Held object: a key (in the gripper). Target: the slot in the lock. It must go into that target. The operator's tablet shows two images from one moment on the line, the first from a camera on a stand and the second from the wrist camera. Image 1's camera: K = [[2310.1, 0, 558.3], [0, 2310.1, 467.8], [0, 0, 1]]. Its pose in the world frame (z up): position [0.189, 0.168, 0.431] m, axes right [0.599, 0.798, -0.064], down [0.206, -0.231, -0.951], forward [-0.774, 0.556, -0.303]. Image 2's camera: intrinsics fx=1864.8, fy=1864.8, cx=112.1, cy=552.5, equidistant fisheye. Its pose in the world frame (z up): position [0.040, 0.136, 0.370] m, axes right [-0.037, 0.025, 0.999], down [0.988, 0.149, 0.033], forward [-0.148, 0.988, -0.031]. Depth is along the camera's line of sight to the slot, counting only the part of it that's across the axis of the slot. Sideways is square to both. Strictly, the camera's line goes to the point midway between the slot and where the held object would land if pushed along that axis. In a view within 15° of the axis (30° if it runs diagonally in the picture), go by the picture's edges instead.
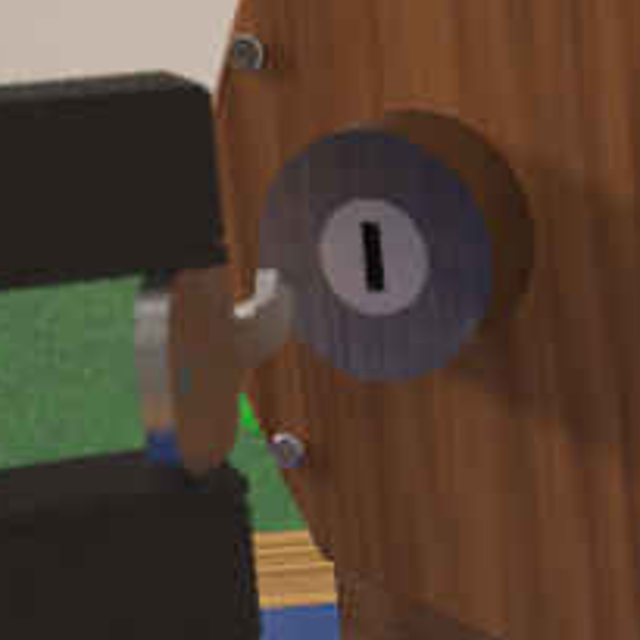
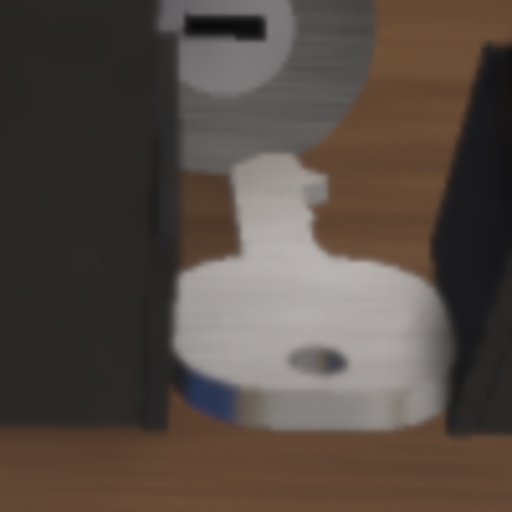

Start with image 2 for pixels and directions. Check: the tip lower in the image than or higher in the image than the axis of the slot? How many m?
Lower, 0.0069 m
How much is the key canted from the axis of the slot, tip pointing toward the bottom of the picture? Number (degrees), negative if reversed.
-11.7
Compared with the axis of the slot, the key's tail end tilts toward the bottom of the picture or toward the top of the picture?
Down
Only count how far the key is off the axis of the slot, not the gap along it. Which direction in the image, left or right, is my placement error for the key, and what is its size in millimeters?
Right, 3.8 mm
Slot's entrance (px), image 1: [373, 257]
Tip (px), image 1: [283, 297]
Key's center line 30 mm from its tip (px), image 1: [190, 364]
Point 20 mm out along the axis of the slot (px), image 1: [294, 298]
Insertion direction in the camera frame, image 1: [0.36, -0.31, 0.88]
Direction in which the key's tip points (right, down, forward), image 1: [0.17, -0.27, 0.95]
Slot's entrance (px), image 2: [224, 27]
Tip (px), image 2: [276, 164]
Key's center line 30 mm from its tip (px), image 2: [309, 338]
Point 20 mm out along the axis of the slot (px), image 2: [228, 55]
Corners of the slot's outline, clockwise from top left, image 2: [183, 13], [267, 16], [266, 40], [182, 37]
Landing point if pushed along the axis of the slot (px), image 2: [261, 96]
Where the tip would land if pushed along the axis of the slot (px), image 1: [423, 225]
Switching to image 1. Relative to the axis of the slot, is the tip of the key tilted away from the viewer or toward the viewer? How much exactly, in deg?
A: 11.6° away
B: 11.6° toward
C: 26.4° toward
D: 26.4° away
A
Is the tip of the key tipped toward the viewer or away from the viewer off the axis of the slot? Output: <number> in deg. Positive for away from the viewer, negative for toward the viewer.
11.6
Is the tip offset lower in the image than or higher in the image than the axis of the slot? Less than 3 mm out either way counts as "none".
none
